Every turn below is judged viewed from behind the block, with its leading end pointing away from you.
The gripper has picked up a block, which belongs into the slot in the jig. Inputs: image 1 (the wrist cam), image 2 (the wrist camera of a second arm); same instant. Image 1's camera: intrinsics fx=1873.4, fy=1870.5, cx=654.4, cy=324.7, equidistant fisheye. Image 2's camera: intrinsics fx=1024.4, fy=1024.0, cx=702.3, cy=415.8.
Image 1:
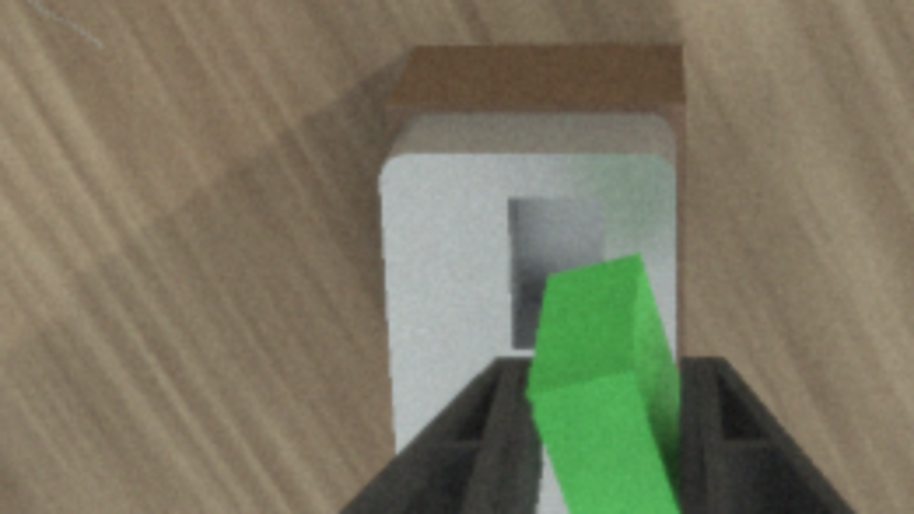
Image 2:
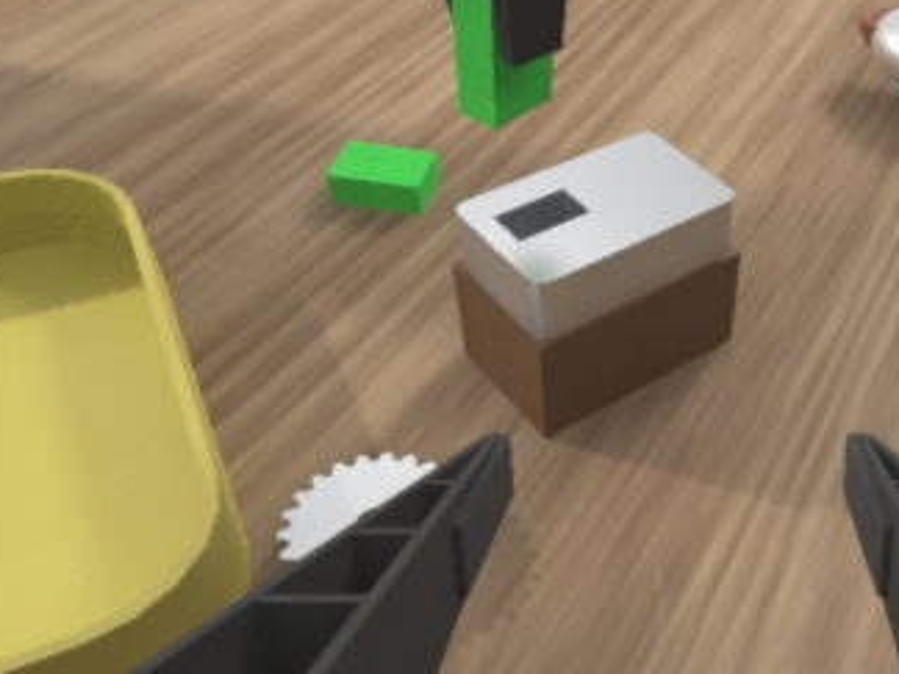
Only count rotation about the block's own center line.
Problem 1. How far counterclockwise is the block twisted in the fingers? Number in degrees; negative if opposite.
16
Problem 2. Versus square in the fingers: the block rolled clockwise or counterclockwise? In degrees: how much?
16° counterclockwise
